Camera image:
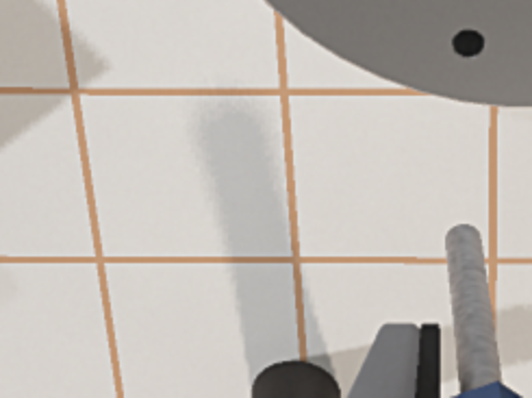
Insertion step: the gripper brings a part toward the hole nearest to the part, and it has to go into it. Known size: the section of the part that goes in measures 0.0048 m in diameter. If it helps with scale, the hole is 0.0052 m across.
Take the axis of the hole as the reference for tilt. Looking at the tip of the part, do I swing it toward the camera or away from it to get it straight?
Toward

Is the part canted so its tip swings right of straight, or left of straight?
Left

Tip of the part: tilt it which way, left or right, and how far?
5° to the right

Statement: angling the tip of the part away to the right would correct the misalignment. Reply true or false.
true

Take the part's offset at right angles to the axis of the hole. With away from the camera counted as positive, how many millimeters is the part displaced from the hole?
1.5 mm

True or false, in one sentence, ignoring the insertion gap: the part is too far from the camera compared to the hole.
True, it is too far from the camera.

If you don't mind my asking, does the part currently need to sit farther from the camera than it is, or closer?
closer
